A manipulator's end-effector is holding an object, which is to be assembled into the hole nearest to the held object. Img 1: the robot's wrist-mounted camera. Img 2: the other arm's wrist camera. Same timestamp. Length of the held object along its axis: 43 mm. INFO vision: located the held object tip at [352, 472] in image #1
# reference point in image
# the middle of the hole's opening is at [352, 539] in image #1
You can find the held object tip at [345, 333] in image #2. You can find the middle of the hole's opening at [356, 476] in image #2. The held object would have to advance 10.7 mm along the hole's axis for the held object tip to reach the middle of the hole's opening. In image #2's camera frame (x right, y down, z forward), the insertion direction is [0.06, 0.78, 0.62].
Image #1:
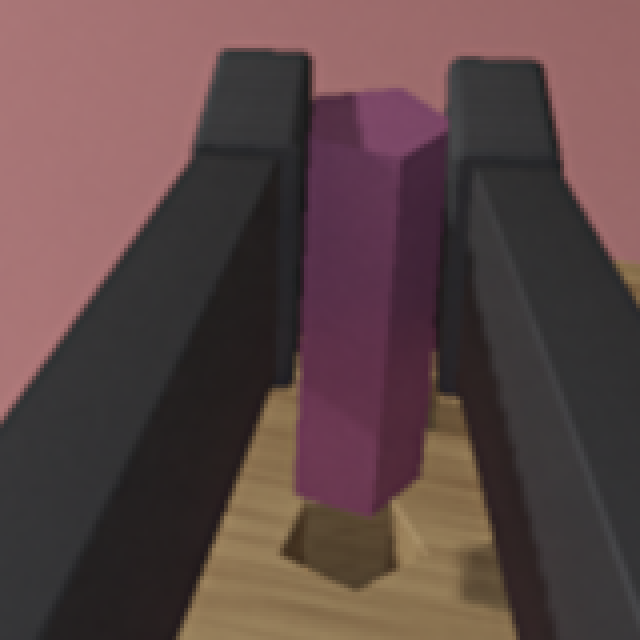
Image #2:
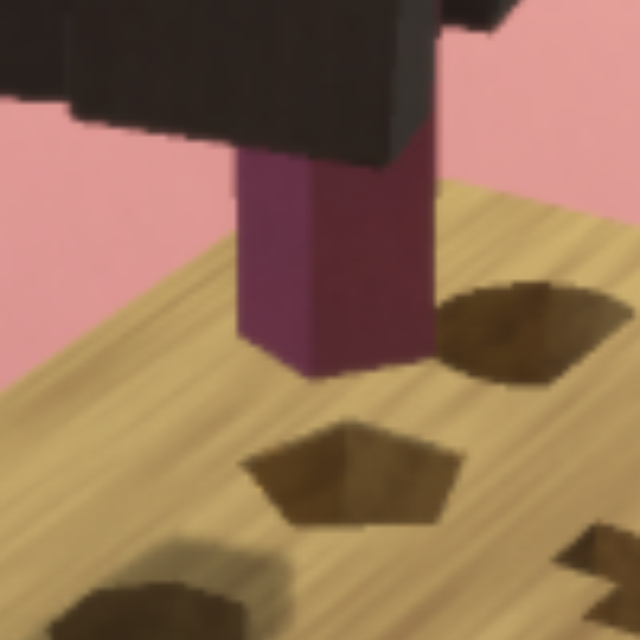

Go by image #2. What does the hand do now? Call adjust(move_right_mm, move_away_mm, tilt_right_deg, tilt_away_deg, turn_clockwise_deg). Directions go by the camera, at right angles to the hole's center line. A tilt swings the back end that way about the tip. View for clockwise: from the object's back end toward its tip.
adjust(1.2, -0.9, 2, 0, 13)
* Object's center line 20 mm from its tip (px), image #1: [363, 321]
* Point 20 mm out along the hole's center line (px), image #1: [361, 396]
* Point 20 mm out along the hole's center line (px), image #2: [367, 213]
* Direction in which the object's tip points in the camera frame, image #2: [0.09, 0.78, 0.62]
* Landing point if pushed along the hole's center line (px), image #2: [339, 470]
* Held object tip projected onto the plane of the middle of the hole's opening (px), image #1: [347, 547]

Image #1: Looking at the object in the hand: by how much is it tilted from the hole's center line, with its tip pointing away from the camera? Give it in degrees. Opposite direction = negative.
2
